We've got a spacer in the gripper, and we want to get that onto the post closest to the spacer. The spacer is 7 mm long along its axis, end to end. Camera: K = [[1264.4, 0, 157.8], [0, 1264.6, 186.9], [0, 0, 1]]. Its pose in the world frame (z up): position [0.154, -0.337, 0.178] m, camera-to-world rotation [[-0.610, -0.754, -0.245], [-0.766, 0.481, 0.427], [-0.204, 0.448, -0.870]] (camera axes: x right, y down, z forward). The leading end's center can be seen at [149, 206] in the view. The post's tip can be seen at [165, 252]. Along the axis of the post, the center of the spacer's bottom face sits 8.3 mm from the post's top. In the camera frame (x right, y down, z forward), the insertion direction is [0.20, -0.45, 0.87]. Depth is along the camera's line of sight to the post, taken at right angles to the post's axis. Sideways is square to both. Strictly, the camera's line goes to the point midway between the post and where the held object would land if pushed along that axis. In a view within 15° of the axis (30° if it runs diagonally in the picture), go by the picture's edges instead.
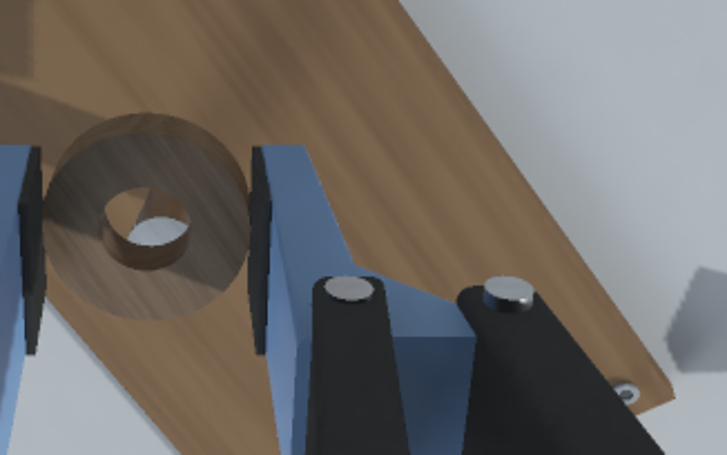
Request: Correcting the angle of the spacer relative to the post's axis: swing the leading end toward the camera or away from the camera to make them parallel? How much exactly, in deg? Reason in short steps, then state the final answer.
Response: If it were straight, the spacer would be seen about 30° from end-on
It's seen about 26° from end-on
Its tail end leans 30 - 26 = 4° toward the camera, so its leading end points away from the camera
So: toward, 4°

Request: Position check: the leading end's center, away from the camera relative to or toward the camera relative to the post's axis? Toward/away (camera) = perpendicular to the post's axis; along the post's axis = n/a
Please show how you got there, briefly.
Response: Leading end at [149, 206], post at [165, 252]
Gap along the axis ≈ 8.3 mm
Pushed straight on, it lands at [161, 178]
Its miss has a component of 67.1 px toward the camera
Scale that way ≈ 6.2 px/mm
Offset = 67.1 / 6.2 = 10.8 mm
So: toward

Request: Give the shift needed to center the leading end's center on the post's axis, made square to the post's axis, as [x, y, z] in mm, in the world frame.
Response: [-9.5, 6.9, 0.0]

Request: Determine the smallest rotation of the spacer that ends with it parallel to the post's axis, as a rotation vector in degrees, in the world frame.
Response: [-7, 3, 0]

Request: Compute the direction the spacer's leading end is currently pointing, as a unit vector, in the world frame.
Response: [0.06, 0.13, -0.99]

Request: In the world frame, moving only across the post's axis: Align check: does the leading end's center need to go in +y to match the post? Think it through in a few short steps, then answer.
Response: Move right ≈ 4.5 mm, along [-0.85, -0.52, 0.00]
Move away from the camera ≈ 10.8 mm, along [-0.52, 0.85, 0.00]
y: 4.5 × -0.52 + 10.8 × 0.85 = 6.8 mm
So: yes

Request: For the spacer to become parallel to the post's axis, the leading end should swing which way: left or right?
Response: right

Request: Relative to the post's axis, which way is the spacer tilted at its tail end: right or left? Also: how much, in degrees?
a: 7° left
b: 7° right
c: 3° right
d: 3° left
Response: b

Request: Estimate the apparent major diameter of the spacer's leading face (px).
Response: 202 px

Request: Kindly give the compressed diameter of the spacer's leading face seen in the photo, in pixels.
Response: 180 px

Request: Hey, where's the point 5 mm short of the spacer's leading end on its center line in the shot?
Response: [146, 223]

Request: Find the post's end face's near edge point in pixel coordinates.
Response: [178, 221]

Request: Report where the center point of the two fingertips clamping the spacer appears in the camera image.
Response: [146, 217]

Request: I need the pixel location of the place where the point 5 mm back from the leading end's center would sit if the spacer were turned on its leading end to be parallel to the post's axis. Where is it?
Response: [141, 224]

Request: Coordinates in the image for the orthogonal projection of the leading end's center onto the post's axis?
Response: [153, 282]
